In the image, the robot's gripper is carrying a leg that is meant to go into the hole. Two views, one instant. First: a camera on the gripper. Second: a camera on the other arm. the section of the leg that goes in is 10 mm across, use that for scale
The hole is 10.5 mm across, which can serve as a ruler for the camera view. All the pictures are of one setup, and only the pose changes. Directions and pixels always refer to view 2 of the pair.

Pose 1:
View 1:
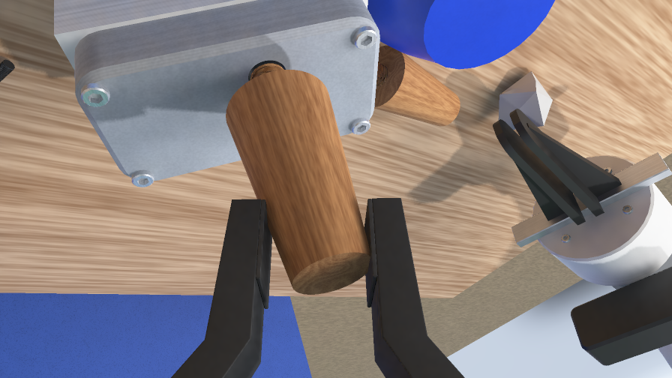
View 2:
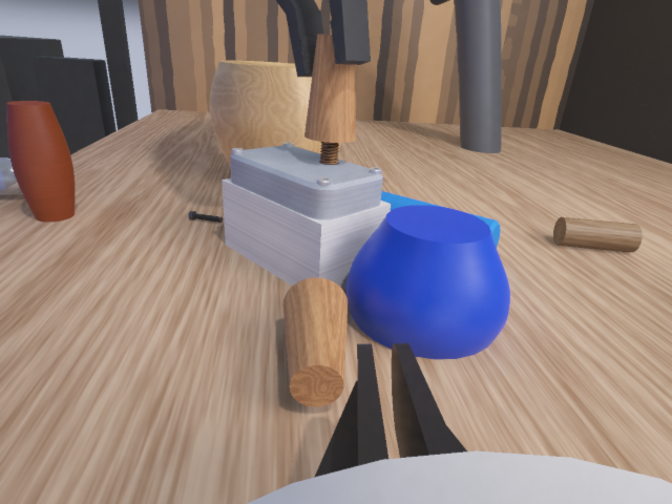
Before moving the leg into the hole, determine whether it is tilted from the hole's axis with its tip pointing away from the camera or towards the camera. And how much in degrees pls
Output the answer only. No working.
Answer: 0 degrees
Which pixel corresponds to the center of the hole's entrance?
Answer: x=329, y=162
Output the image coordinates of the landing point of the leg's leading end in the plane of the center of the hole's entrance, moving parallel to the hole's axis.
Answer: x=328, y=162

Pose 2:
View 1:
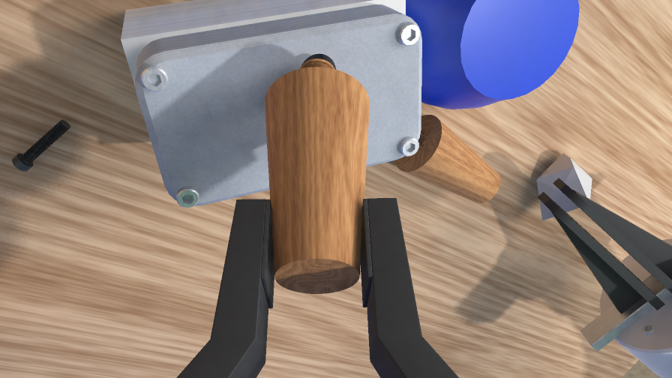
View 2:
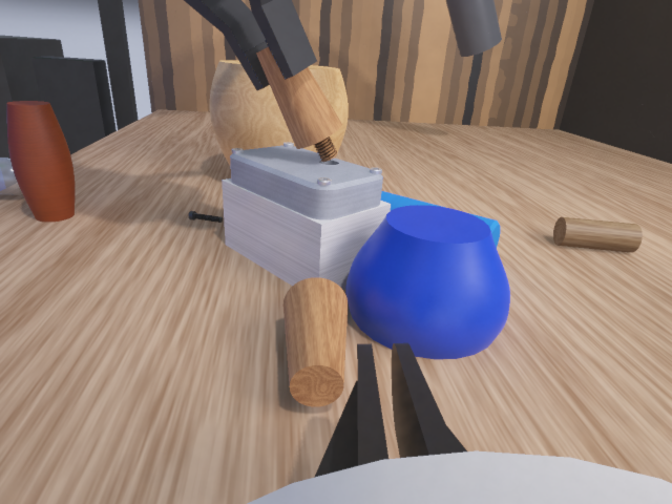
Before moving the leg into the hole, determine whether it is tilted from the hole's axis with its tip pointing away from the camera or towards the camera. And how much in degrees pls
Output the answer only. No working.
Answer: 5 degrees away
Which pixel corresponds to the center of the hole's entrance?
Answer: x=329, y=162
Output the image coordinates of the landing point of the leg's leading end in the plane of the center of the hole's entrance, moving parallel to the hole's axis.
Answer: x=329, y=161
